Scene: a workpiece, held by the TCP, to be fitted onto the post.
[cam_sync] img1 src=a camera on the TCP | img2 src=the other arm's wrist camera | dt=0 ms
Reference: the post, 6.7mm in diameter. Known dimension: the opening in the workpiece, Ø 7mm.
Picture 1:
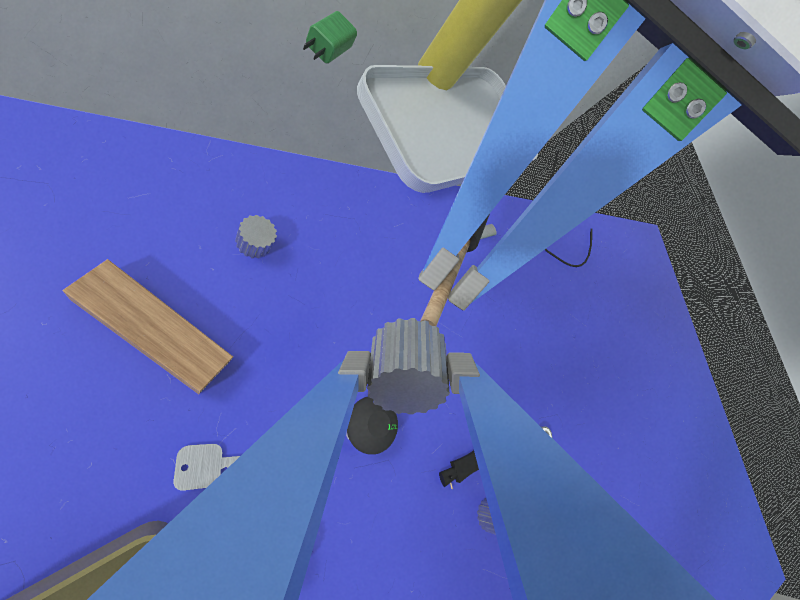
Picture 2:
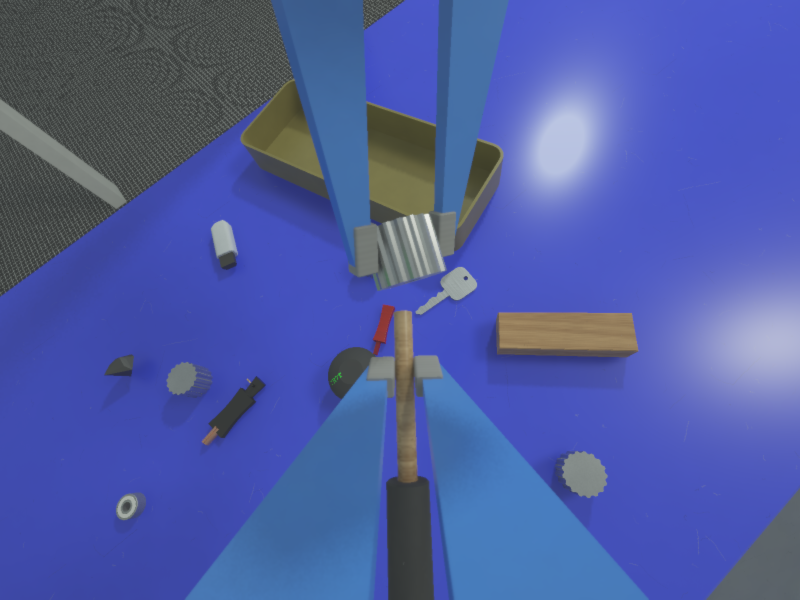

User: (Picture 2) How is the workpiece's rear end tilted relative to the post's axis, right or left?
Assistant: Left
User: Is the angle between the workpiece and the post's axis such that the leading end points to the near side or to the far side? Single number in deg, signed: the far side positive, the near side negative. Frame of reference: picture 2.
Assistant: +14
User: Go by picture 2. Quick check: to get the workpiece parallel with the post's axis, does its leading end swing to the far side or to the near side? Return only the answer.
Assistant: Near side
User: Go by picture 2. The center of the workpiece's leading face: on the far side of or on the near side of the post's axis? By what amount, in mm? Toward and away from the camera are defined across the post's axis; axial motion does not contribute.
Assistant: 0 mm
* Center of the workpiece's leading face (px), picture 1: (408, 343)
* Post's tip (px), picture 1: (427, 325)
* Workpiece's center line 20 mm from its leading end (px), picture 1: (408, 390)
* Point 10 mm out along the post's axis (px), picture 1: (419, 344)
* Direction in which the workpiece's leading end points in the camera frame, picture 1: [0.03, -0.68, 0.73]
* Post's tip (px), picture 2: (402, 312)
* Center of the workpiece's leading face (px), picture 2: (411, 280)
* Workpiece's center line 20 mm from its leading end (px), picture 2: (396, 229)
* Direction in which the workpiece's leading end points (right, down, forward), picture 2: [0.29, 0.96, 0.00]
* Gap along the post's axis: 12 mm
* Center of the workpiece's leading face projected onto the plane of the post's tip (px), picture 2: (413, 312)
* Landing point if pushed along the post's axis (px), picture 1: (419, 320)
